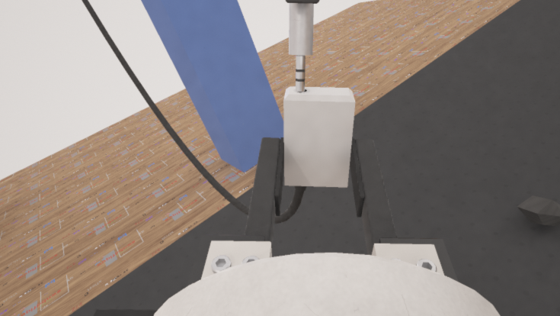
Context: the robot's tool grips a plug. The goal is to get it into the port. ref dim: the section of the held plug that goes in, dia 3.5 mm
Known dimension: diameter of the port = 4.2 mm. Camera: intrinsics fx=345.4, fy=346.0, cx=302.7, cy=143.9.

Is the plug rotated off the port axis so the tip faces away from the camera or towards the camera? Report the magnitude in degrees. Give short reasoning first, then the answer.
If it were straight, the plug would be seen about 71° from end-on
It's seen about 81° from end-on
Its tail end leans 81 - 71 = 10° away from the camera, so its tip points towards the camera
=> towards, 10°
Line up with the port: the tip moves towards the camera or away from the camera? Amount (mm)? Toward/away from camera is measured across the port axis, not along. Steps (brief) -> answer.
Tip at (300,92), port at (301,90)
Gap along the axis ≈ 2.3 mm
Pushed straight in, it lands at (300,97)
Its miss has a component of 7.1 px towards the camera
Scale that way ≈ 0.86 px/mm
Offset = 7.1 / 0.86 = 8.3 mm
=> away, 8.3 mm
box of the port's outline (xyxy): [296, 88, 307, 92]
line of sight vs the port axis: 71°
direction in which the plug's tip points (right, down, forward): [-0.02, 0.95, 0.31]
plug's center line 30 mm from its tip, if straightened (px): (301,8)
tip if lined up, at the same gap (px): (302,85)
